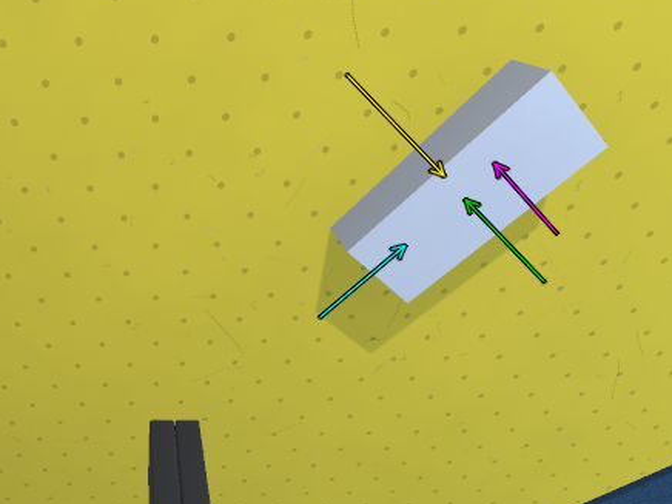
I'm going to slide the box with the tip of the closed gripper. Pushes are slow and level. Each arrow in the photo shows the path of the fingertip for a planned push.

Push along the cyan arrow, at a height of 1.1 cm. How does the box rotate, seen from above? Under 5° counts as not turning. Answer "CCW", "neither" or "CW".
neither
